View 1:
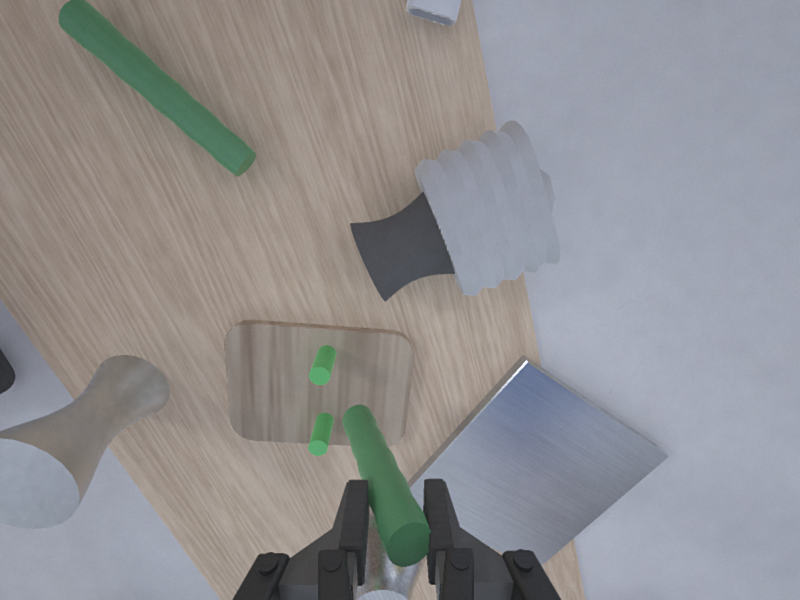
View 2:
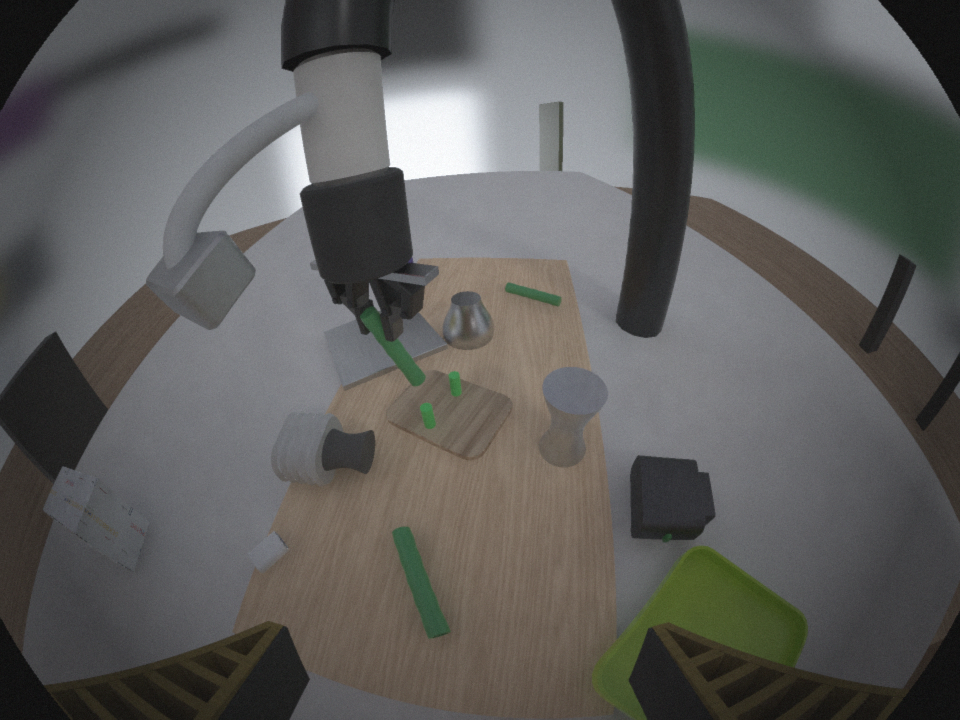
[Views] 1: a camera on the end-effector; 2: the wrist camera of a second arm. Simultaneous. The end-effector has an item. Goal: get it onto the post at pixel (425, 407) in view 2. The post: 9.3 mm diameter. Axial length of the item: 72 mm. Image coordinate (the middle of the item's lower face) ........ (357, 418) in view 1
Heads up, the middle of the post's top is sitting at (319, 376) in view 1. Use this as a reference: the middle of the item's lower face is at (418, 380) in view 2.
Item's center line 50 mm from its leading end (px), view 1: (387, 489)

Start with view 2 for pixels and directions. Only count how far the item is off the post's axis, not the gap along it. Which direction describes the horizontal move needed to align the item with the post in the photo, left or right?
Right

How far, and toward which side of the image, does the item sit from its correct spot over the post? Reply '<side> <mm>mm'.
left 1mm
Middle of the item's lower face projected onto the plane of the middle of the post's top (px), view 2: (419, 385)
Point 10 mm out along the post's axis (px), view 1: (315, 389)

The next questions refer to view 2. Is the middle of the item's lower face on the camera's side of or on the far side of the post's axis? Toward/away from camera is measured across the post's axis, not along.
Far side

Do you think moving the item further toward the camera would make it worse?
No

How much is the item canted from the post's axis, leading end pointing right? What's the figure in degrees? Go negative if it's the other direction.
+19

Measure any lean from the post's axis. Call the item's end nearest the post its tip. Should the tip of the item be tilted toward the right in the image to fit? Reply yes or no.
no
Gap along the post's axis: 6 mm
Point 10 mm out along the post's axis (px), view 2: (423, 398)
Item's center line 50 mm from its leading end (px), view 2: (384, 335)
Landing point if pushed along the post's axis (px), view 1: (358, 410)
